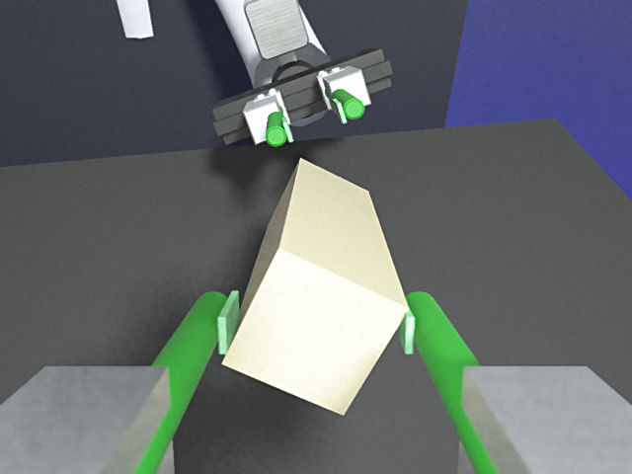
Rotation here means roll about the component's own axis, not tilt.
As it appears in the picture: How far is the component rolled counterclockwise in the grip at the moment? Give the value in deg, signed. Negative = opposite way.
-26.2
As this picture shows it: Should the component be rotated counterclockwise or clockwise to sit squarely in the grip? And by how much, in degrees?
Counterclockwise, 26.2 degrees
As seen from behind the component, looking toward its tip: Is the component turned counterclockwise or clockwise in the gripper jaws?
Clockwise
